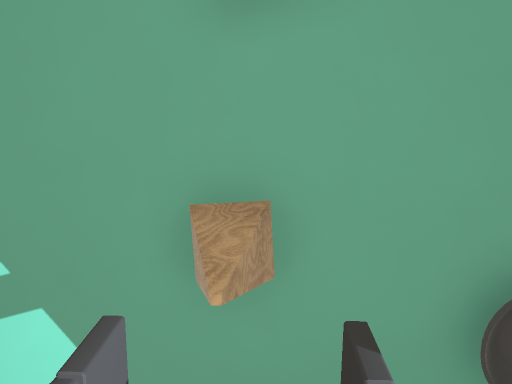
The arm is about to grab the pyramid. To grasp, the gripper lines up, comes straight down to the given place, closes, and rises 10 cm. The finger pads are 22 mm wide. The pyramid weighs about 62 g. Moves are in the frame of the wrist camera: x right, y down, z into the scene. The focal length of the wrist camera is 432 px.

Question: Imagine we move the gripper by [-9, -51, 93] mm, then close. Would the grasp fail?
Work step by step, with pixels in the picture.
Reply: Open fingertips: [164, 188] and [289, 190]
Their height above the table: 64 mm
Way in: clear.
Between the pads: nothing. They close 27 mm to the side of it.
Answer: Yes.

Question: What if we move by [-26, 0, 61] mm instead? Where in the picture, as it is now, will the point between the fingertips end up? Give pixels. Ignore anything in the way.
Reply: [182, 303]
